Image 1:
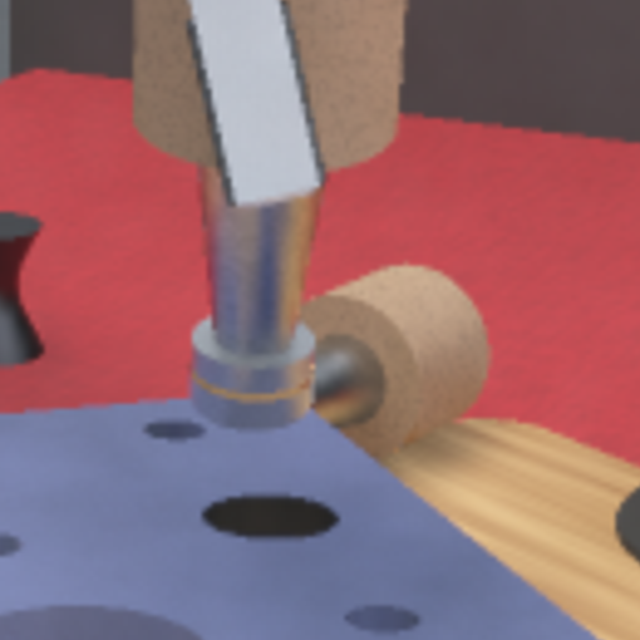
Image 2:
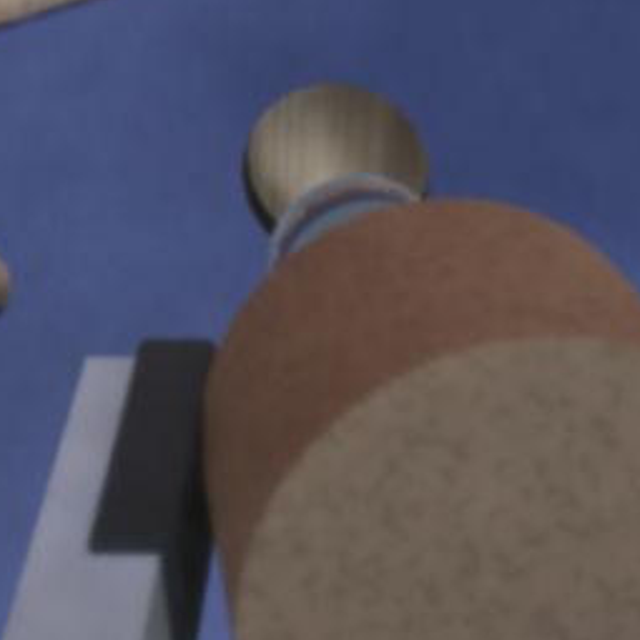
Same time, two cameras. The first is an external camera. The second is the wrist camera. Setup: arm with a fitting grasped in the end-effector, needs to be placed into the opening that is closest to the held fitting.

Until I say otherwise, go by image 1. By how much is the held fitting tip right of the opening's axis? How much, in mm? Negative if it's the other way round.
-4
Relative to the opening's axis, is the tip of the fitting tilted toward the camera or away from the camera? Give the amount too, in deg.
11 deg away
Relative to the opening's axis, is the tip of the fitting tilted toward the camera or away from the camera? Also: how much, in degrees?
11 deg away
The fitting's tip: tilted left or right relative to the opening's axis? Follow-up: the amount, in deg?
1 deg left
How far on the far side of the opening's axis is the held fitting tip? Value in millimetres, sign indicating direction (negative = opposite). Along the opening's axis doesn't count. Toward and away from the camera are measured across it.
-4
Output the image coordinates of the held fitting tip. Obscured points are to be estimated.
(250, 402)
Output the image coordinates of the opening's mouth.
(270, 516)
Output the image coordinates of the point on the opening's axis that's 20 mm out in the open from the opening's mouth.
(273, 405)
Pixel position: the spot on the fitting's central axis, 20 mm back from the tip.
(255, 297)
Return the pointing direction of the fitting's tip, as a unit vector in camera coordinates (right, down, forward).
[-0.03, 0.90, 0.43]
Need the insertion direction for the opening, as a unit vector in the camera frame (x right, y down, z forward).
[-0.02, 0.97, 0.24]
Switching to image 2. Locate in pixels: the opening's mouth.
(335, 175)
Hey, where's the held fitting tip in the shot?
(356, 258)
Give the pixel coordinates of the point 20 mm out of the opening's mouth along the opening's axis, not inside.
(324, 220)
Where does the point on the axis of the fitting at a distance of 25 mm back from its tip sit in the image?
(390, 328)
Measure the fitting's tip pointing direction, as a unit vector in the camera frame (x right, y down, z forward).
[-0.20, -0.35, 0.92]
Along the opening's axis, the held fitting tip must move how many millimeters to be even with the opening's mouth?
22 mm
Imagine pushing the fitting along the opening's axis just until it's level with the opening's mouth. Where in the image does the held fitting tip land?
(365, 206)
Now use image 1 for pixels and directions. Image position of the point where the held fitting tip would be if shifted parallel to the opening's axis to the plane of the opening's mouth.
(247, 523)
